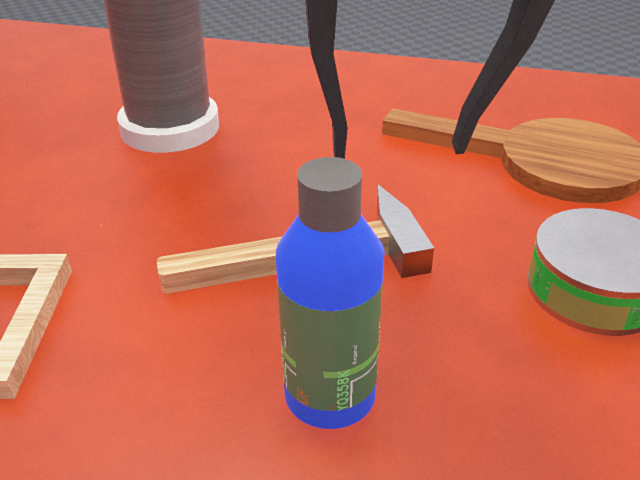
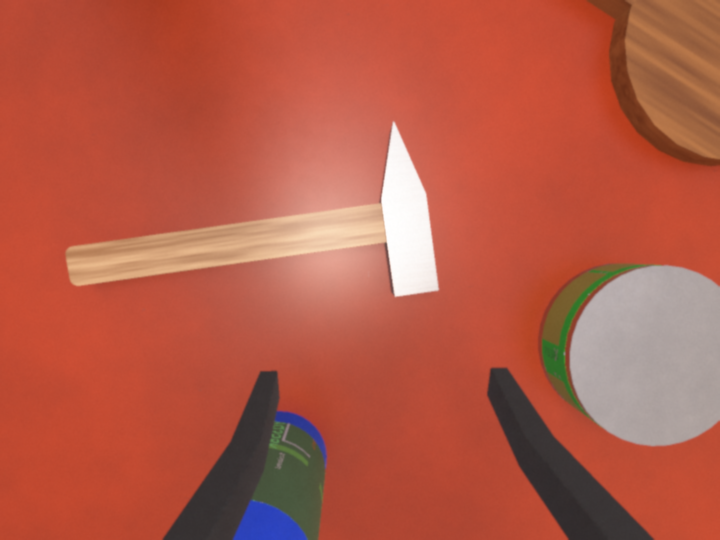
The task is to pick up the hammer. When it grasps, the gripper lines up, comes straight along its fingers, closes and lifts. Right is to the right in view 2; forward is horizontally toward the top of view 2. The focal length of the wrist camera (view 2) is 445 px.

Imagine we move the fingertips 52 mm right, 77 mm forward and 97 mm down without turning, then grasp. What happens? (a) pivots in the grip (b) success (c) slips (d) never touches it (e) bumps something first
e
